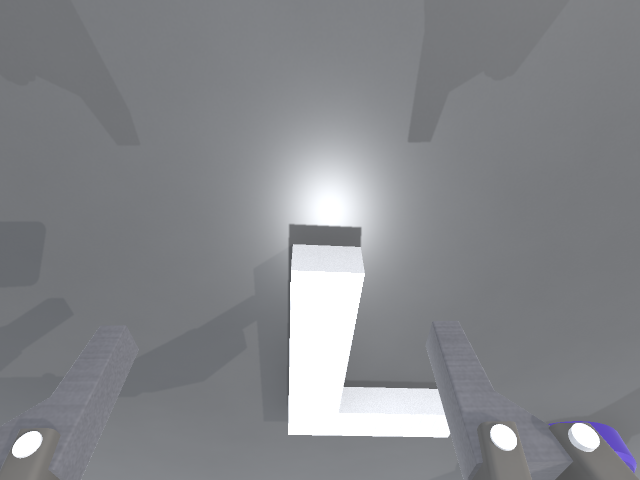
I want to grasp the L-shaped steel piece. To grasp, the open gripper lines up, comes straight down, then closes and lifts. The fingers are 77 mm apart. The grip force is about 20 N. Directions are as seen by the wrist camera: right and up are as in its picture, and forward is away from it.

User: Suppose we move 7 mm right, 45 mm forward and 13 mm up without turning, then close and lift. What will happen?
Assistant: It swings in the fingers, since they grip too far from its center of mass.

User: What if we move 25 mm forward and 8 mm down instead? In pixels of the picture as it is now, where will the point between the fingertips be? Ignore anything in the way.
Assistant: (289, 339)

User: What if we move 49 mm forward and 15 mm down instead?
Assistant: (294, 342)
